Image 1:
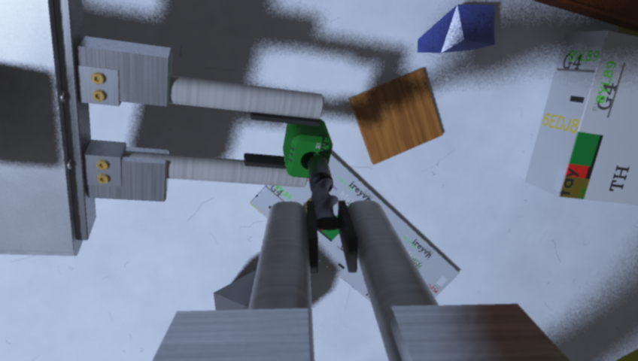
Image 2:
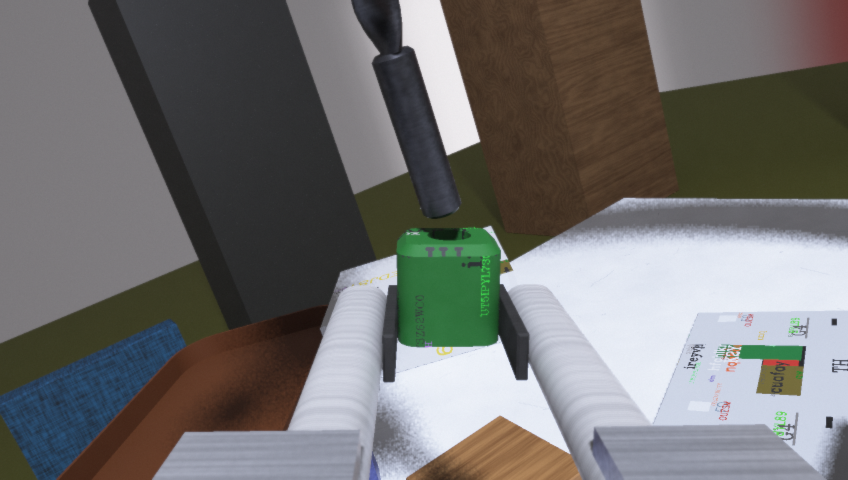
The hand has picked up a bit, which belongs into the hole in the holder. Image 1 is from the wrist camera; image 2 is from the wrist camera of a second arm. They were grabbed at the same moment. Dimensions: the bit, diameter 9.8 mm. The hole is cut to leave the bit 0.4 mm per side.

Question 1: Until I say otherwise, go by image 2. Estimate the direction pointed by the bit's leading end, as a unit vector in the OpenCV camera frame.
[0.30, 0.87, 0.40]
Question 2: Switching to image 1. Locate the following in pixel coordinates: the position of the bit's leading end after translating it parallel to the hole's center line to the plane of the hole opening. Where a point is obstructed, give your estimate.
(316, 158)
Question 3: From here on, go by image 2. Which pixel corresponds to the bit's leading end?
(443, 211)
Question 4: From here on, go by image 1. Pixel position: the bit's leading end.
(317, 164)
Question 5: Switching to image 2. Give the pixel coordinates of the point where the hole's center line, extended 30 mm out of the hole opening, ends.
(450, 108)
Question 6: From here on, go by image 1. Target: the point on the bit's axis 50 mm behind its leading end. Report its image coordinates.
(322, 191)
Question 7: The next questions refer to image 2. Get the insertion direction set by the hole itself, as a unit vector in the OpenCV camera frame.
[0.00, 0.97, 0.25]
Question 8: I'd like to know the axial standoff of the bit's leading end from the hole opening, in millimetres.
5.4 mm
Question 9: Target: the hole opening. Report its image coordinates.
(449, 235)
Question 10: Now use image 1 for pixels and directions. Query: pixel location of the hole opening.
(311, 160)
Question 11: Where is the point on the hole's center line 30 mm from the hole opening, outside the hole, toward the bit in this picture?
(320, 194)
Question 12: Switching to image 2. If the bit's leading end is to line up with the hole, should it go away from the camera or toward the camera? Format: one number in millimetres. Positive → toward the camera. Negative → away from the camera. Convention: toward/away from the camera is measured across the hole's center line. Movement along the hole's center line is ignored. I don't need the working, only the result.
2.3
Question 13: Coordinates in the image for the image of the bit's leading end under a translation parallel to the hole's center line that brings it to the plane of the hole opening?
(442, 232)
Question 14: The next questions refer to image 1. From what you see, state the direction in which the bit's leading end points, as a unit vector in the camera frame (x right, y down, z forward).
[-0.04, -0.24, 0.97]
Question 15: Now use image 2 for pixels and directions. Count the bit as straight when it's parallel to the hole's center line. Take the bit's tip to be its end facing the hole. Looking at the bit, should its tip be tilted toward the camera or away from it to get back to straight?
toward
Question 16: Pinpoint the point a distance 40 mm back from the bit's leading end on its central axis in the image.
(390, 48)
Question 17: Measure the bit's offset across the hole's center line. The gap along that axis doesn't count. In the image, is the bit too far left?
Yes
